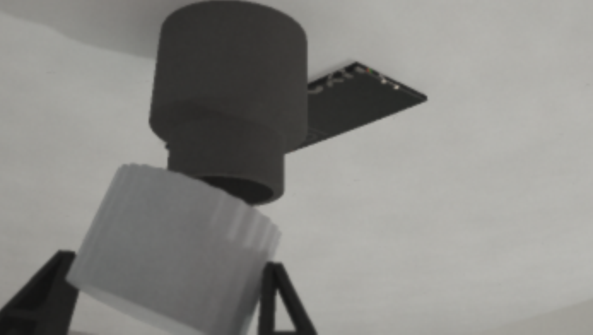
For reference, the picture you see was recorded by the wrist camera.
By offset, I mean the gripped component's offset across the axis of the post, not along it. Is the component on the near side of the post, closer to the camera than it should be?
Yes
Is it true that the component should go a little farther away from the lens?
Yes
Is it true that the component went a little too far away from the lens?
No
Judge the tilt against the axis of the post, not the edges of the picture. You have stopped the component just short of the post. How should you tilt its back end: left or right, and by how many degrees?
Right, 17.8°
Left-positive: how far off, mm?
6 mm
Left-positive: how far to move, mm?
-6 mm
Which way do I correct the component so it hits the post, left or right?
right
